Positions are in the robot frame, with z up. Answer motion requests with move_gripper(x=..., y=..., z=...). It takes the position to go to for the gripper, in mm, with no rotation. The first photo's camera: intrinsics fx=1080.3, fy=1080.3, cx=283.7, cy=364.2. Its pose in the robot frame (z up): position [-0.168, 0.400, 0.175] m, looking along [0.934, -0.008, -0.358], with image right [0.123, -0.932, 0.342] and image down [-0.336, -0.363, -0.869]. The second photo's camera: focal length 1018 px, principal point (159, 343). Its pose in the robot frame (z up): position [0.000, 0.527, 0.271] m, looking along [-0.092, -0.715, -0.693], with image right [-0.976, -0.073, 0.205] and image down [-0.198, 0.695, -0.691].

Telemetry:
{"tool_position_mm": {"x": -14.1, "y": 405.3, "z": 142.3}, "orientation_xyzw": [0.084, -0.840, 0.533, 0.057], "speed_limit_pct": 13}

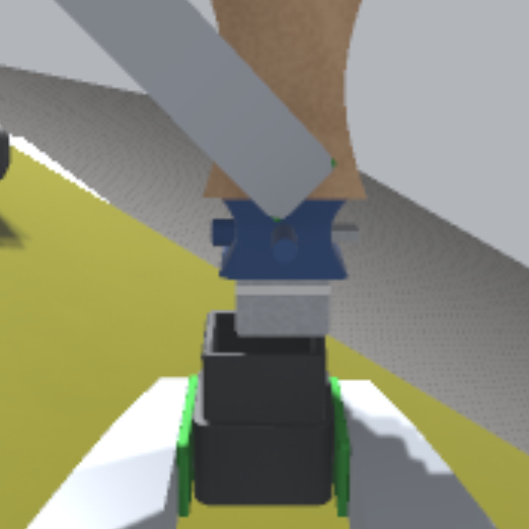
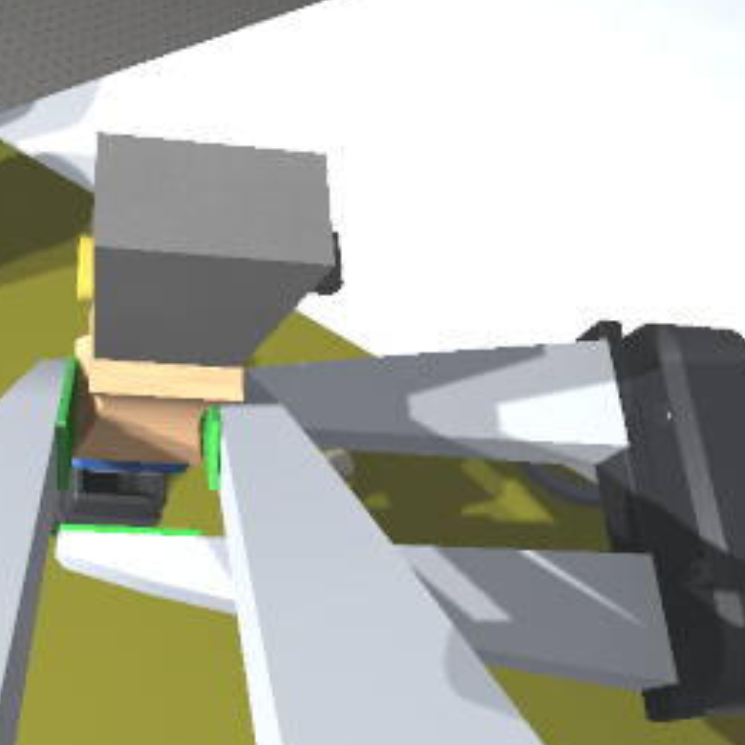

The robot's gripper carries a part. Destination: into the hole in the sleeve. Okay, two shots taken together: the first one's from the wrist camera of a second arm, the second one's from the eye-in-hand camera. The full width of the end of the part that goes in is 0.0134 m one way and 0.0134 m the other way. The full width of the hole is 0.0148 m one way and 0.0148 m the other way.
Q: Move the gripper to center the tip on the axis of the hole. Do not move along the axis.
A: move_gripper(x=-14.6, y=407.8, z=141.4)
